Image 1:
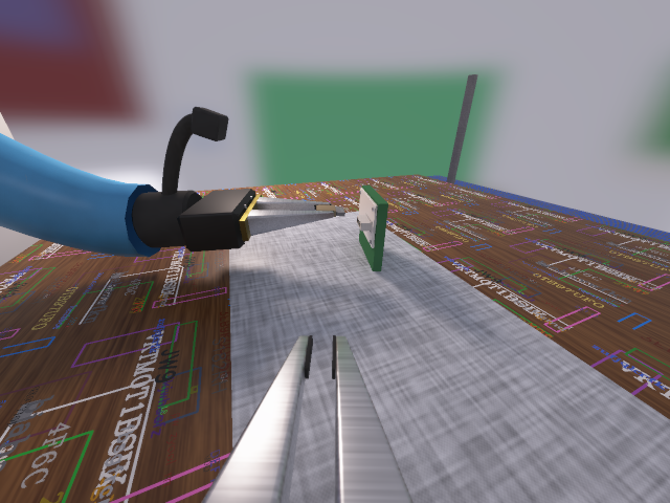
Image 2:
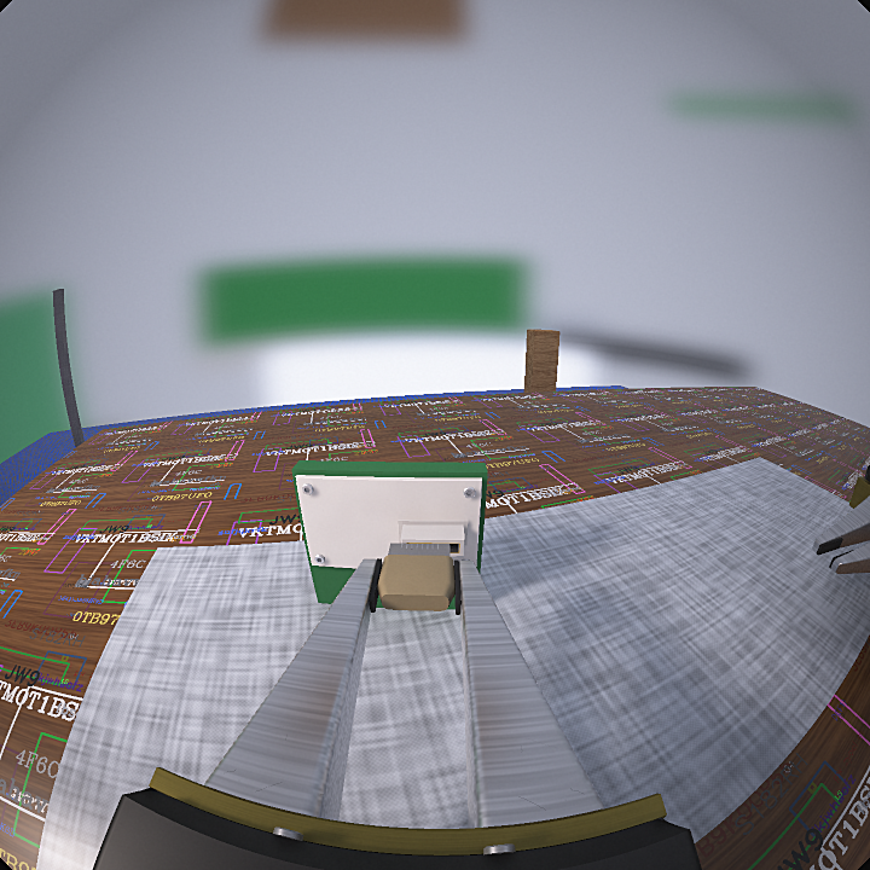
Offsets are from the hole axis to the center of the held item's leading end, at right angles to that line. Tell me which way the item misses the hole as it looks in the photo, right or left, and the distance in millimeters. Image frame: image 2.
Left, 5.0 millimeters
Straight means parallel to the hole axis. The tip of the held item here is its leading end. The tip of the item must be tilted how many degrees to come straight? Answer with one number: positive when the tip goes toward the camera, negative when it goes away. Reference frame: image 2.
+4°
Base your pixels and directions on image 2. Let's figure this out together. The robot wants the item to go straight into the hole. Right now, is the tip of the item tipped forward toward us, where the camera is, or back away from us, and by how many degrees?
Back away from us, 4 degrees.
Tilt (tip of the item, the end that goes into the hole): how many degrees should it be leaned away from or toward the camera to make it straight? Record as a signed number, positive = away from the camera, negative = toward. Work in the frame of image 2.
-4°
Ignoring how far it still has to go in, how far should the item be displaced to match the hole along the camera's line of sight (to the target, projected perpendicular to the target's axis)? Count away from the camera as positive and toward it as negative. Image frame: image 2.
+12.7 mm
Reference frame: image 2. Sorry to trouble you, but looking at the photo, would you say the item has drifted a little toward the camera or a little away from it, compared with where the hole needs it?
toward
